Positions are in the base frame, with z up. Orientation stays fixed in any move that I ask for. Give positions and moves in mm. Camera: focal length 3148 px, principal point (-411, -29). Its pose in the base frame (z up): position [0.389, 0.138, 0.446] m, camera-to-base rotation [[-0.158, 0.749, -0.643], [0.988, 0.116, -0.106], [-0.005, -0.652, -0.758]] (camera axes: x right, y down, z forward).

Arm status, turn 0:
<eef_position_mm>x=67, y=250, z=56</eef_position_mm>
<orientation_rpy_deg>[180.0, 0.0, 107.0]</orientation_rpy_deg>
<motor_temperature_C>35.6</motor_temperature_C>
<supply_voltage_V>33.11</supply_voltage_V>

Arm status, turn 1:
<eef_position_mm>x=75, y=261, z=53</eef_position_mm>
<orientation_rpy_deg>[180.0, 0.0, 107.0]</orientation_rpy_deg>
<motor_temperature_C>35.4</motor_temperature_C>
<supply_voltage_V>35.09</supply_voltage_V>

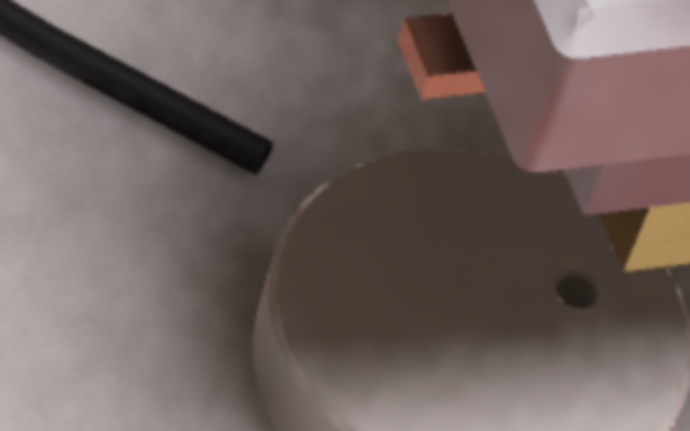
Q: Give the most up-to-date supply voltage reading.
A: 35.09 V
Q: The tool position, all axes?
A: x=75, y=261, z=53
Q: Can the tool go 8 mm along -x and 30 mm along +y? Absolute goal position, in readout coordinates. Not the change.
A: x=67, y=291, z=53
